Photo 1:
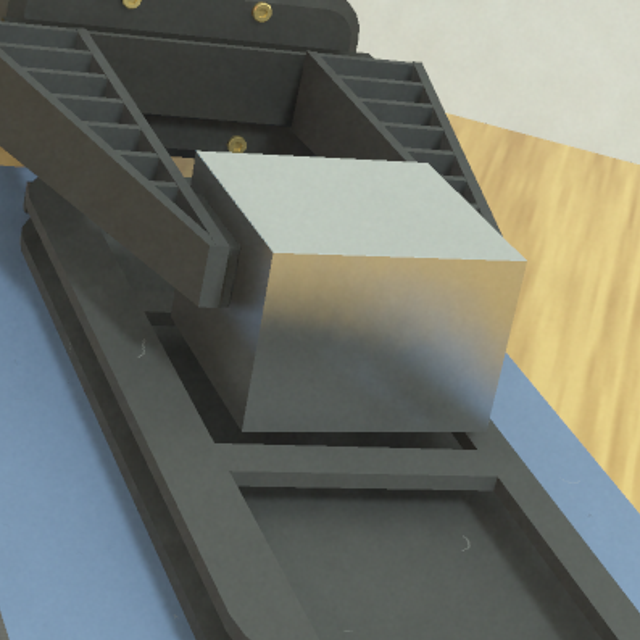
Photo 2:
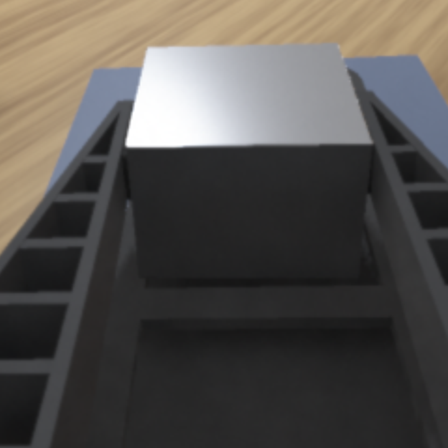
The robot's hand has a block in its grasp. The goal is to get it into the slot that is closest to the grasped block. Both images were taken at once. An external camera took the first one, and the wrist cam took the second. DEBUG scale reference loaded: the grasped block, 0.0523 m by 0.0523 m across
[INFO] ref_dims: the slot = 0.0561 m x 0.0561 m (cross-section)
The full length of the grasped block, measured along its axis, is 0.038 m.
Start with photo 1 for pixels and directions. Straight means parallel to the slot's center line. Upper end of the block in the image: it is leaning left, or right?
left
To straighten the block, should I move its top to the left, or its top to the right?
Top to the right
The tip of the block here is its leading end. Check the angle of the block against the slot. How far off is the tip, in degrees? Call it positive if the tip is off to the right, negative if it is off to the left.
+2°
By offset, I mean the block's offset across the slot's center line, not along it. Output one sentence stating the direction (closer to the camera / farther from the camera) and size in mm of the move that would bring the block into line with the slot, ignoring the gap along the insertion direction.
Move it 1.2 mm closer to the camera.
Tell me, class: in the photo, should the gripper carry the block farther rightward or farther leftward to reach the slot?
It should carry it farther leftward.
